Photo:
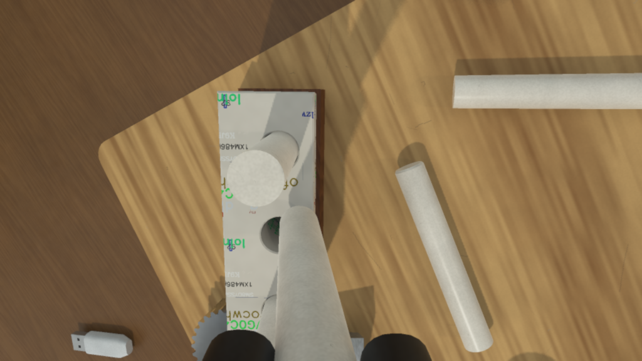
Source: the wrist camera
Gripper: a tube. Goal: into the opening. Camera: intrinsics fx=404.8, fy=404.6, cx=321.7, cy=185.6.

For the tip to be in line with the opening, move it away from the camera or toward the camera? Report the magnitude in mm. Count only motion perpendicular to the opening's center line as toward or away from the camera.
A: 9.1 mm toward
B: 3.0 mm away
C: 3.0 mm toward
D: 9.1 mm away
D
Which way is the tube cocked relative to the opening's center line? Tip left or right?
left
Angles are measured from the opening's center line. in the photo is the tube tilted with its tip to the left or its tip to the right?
left
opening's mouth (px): [279, 235]
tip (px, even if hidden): [299, 223]
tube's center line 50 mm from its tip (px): [305, 282]
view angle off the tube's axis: 18°
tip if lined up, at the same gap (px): [277, 241]
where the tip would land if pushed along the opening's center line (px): [300, 217]
